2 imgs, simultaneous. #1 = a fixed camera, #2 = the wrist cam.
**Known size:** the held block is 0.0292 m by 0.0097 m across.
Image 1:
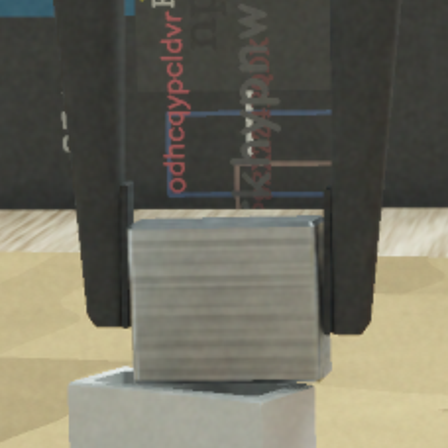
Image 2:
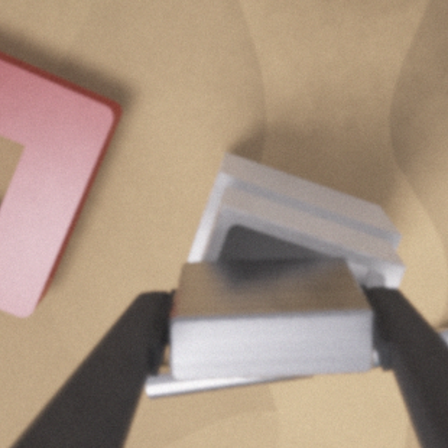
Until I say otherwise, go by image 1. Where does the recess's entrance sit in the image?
x=190, y=383

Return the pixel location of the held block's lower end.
x=233, y=378

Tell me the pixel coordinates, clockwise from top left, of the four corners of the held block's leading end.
x=136, y=384, x=149, y=374, x=328, y=373, x=319, y=382

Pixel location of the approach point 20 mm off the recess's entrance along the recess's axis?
x=187, y=252

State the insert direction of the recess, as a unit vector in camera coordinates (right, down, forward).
[0.02, 0.99, 0.10]

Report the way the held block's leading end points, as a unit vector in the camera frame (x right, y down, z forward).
[0.05, 1.00, 0.08]

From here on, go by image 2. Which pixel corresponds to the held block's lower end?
x=265, y=284

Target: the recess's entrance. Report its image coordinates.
x=300, y=275

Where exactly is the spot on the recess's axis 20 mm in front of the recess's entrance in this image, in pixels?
x=310, y=322

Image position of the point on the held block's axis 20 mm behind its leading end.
x=271, y=334

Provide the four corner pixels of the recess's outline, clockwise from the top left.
x=230, y=221, x=389, y=275, x=368, y=327, x=211, y=275

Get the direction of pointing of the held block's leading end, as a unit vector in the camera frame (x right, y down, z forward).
[-0.06, -0.16, 0.98]

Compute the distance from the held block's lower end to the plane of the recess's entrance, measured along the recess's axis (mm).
0.6 mm

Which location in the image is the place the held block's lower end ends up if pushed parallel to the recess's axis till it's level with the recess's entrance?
x=265, y=282

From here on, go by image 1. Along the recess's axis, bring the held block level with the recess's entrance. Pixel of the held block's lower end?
x=233, y=382

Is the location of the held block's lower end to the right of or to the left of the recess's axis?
right

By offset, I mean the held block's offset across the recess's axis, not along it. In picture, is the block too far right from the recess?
Yes

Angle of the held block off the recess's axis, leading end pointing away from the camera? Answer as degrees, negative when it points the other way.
-0.9

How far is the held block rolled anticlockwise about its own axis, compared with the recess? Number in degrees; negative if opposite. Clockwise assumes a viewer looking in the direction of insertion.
20.8

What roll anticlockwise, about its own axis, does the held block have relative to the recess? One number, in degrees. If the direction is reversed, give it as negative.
20.8

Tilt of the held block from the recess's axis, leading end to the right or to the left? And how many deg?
right, 1.4°
